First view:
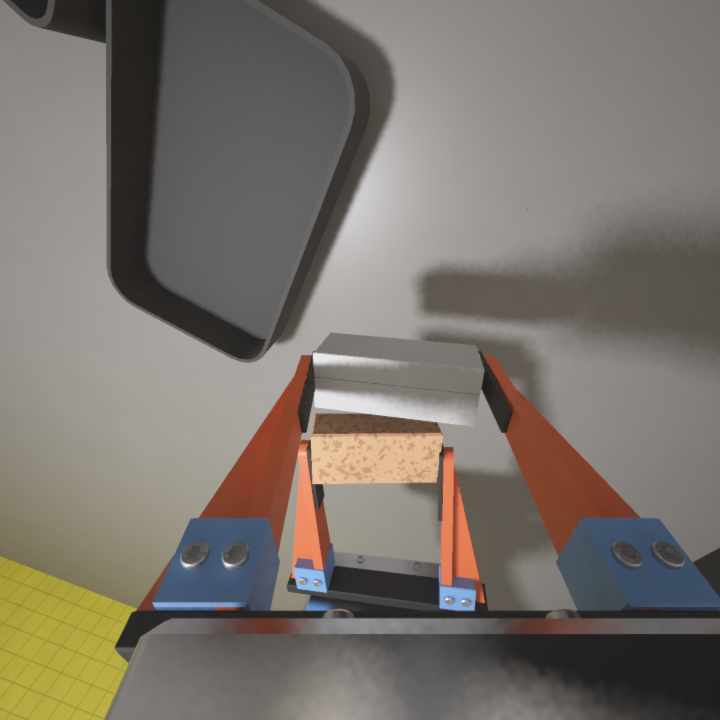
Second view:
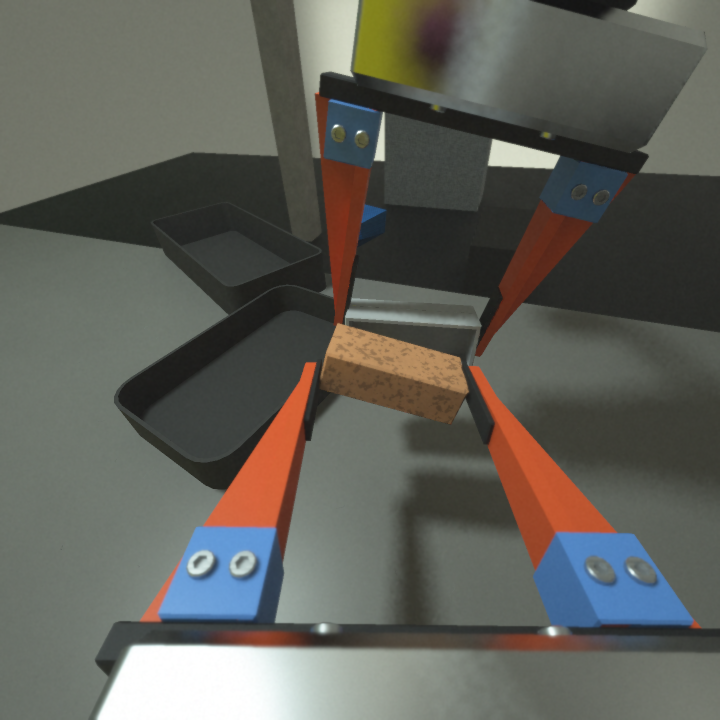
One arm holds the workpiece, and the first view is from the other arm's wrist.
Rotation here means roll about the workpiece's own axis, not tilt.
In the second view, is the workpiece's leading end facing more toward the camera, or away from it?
Away
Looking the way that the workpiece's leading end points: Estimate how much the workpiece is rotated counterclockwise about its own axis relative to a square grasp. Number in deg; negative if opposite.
-13
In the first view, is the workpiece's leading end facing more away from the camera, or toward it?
Toward
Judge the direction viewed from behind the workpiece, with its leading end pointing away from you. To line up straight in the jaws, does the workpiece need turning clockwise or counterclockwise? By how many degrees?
Counterclockwise, 13°
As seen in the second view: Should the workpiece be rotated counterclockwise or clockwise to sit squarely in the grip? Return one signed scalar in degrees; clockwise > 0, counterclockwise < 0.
-13
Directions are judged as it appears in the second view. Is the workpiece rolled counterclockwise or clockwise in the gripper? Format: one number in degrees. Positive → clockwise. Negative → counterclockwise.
13
